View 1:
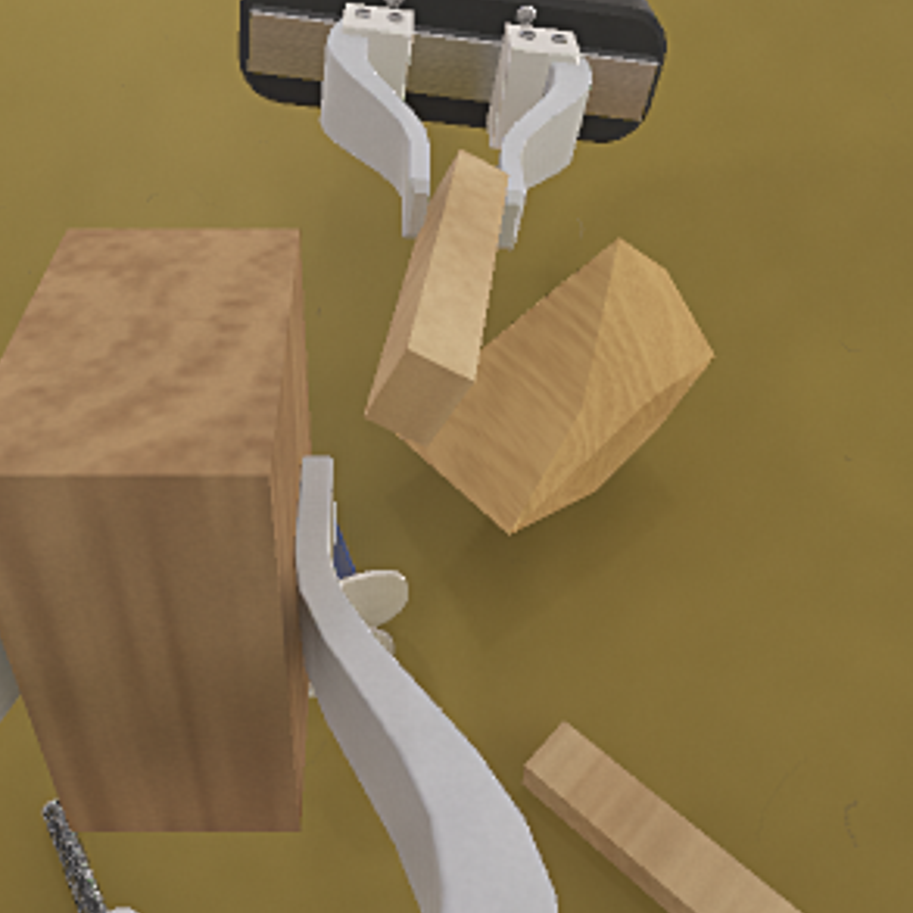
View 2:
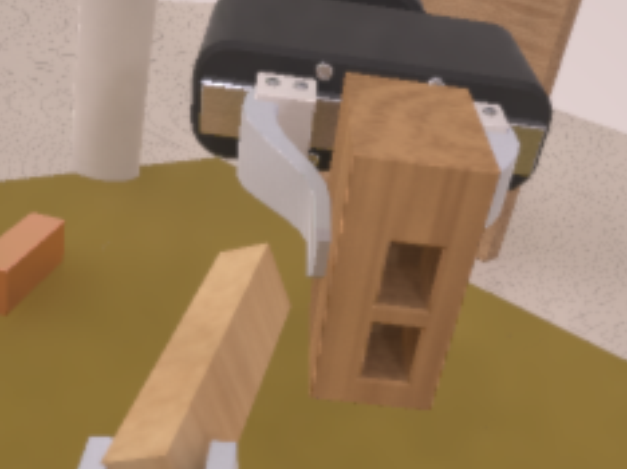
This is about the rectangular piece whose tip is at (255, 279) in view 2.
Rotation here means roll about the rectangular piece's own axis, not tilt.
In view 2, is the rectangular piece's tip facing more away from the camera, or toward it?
Away
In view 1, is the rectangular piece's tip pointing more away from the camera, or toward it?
Toward
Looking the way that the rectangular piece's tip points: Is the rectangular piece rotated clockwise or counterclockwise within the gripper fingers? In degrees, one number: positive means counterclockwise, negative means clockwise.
18
